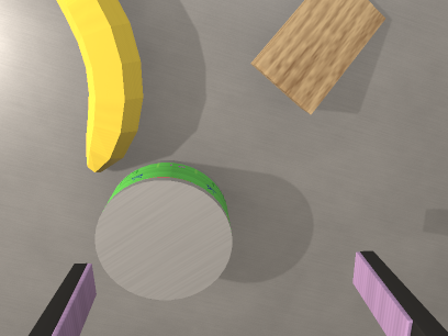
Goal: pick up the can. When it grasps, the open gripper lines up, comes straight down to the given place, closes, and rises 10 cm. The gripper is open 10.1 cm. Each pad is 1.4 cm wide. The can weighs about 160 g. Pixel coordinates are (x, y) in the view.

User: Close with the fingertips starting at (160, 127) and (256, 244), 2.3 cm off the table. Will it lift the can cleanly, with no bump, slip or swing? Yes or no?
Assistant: No
